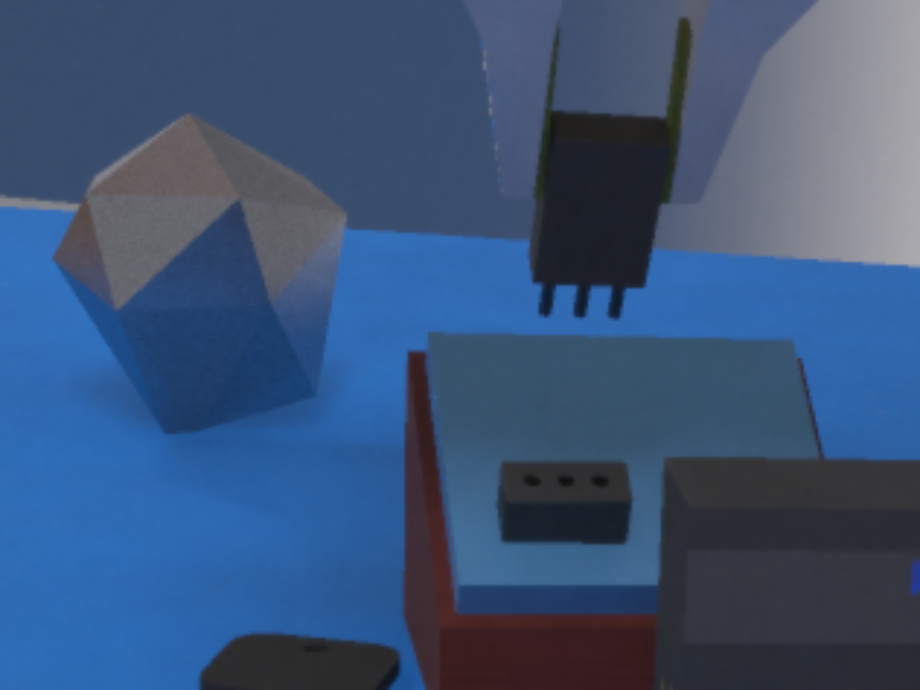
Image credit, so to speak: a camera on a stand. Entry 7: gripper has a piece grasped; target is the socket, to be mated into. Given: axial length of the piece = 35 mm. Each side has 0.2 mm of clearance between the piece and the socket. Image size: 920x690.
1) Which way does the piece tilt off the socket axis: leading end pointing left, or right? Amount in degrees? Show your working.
Leading end at (579, 313)
30 mm back along its center line: (606, 155)
If it were straight, that would be at (598, 146)
The difference has a component of 8.2 px right
At about 7.27 px/mm, that's 8.2 / 7.27 = 1.1 mm
Its tail end leans asin(1.1 / 30) = 2° that way, so its leading end points left
=> 2° left

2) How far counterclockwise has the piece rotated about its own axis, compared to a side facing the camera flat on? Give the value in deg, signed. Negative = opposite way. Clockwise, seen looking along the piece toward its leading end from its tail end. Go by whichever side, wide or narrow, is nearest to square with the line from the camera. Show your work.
Across its leading end, its midline runs from (538, 311) to (620, 315)
Square to the camera, that would run from (538, 305) to (620, 321)
So it's rolled about 13° counterclockwise
=> 13

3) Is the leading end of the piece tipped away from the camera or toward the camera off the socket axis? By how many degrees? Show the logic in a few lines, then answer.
If it were straight, the piece would be seen about 50° from end-on
It's seen about 47° from end-on
Its tail end leans 50 - 47 = 3° toward the camera, so its leading end points away from the camera
=> 3° away

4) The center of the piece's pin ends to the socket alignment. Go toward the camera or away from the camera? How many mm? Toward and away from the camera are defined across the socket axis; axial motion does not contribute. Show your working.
Leading end at (579, 313), socket at (566, 479)
Gap along the axis ≈ 25.4 mm
Pushed straight in, it lands at (564, 443)
Its miss has a component of 35.9 px away from the camera
Scale that way ≈ 4.46 px/mm
Offset = 35.9 / 4.46 = 8.0 mm
=> 8.0 mm toward
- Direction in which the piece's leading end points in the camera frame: [-0.23, 0.59, 0.77]
